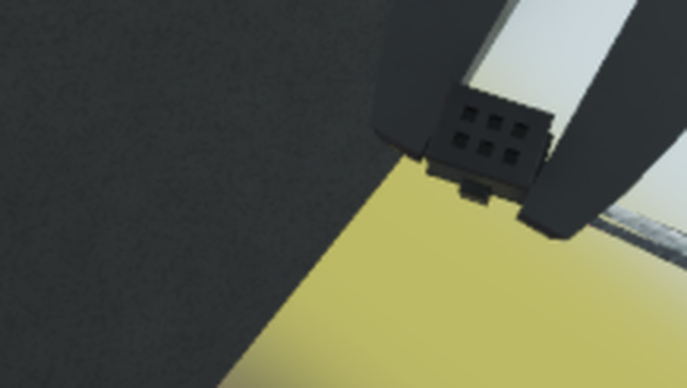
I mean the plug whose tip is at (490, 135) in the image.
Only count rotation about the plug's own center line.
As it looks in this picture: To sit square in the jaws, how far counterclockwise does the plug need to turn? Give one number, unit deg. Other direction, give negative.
-11
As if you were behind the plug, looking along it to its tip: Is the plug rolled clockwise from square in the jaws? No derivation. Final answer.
yes
